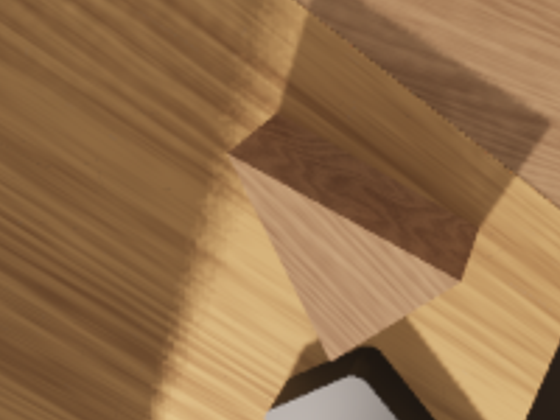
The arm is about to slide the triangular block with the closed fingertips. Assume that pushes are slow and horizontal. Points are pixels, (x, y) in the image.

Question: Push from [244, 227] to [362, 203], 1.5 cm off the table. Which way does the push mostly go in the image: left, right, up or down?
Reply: right

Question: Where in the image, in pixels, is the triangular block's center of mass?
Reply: [359, 242]

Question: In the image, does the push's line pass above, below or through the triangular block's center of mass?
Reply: Above it

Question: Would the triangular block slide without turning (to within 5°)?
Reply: No.
